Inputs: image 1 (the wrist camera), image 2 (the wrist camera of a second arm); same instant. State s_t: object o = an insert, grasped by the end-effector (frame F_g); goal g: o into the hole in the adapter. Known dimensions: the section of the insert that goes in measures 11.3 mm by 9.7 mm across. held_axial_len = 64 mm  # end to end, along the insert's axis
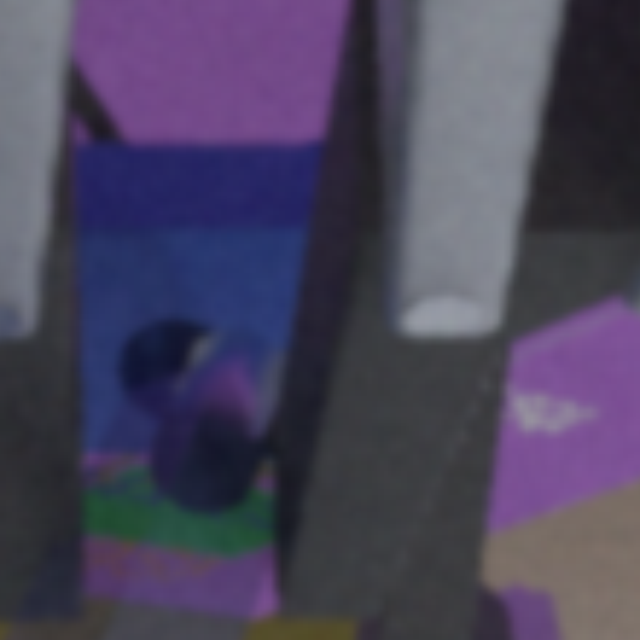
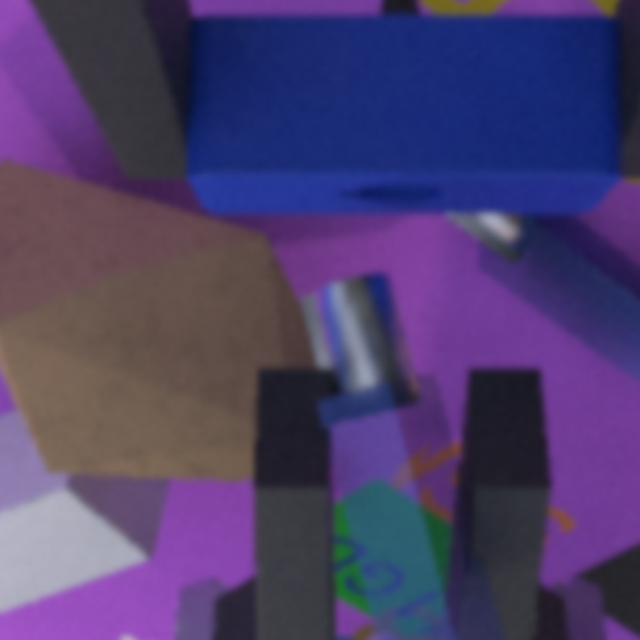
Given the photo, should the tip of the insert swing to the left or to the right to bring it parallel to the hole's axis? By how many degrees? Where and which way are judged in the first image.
left, 14°
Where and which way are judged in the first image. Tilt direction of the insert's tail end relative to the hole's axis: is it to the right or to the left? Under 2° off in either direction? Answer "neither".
left
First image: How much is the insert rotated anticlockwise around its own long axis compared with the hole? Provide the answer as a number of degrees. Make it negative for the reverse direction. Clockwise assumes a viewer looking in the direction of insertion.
26
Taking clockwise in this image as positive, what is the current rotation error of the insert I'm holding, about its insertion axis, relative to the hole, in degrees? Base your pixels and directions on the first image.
-26°
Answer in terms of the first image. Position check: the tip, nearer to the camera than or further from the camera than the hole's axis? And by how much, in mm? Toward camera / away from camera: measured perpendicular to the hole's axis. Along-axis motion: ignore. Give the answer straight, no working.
nearer, 4 mm
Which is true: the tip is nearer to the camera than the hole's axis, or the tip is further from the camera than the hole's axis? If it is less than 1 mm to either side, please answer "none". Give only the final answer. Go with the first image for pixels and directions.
nearer
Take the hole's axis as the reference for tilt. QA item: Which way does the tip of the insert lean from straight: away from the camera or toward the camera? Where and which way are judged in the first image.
The tip leans 2° away from the camera.
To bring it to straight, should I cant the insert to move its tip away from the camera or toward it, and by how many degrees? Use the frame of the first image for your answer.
Tip toward the camera, 2°
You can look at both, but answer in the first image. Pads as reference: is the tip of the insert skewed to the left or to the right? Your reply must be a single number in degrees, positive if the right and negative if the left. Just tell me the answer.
14
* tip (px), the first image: (240, 375)
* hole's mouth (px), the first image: (173, 369)
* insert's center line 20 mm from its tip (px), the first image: (191, 491)
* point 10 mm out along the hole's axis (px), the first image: (175, 424)
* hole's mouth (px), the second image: (399, 193)
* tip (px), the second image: (350, 282)
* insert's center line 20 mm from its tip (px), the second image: (391, 442)
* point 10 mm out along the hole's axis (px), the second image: (399, 278)
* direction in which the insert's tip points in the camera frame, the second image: [-0.25, -0.97, 0.02]
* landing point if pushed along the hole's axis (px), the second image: (350, 201)
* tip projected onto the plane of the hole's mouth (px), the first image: (235, 322)
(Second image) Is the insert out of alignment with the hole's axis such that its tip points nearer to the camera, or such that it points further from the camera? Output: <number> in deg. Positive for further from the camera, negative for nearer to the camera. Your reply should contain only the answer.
-1
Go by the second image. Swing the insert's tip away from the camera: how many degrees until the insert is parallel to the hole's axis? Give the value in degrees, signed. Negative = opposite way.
1
